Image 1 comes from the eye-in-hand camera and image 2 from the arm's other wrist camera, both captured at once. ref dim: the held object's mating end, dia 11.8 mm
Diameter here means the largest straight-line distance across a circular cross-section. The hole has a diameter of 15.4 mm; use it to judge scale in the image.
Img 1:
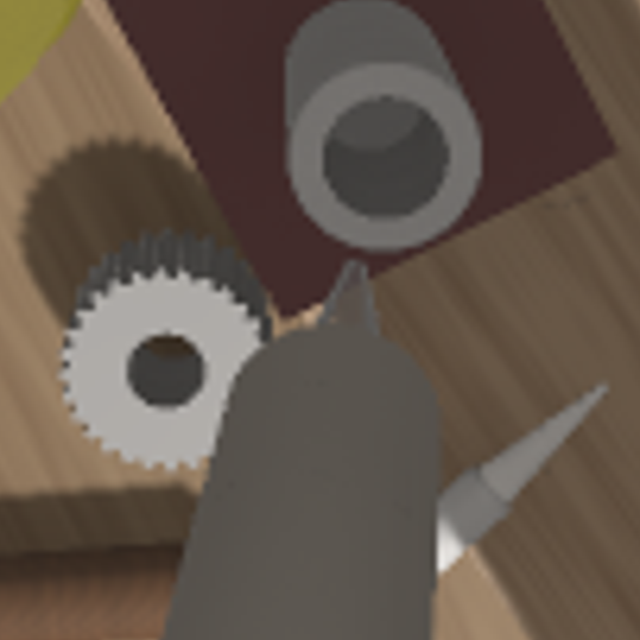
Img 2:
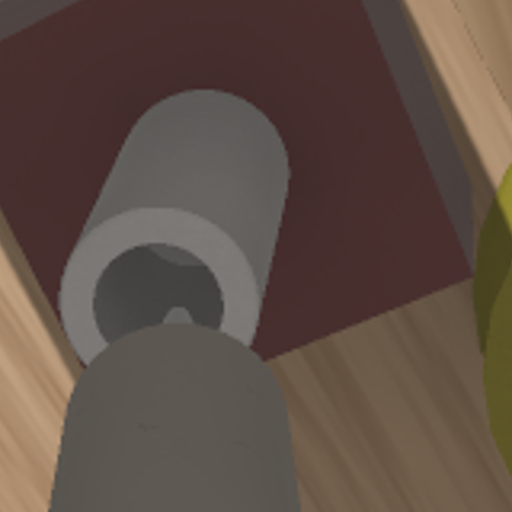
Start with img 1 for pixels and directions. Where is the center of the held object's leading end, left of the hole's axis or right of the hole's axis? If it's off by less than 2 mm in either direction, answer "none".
left
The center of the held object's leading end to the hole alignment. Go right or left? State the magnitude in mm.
right, 6 mm
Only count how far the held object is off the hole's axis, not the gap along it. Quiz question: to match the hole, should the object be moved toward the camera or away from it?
Toward it
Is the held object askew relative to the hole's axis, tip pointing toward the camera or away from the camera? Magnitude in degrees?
toward, 4 degrees
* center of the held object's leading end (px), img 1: [356, 269]
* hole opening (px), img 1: [385, 158]
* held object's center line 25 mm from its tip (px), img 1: [340, 369]
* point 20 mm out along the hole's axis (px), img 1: [397, 202]
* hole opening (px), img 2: [157, 307]
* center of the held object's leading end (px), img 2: [178, 317]
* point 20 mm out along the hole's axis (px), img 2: [134, 374]
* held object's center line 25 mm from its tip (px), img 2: [176, 393]
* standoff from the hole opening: 21 mm
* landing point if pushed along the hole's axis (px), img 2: [199, 249]
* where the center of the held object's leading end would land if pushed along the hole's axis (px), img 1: [347, 216]
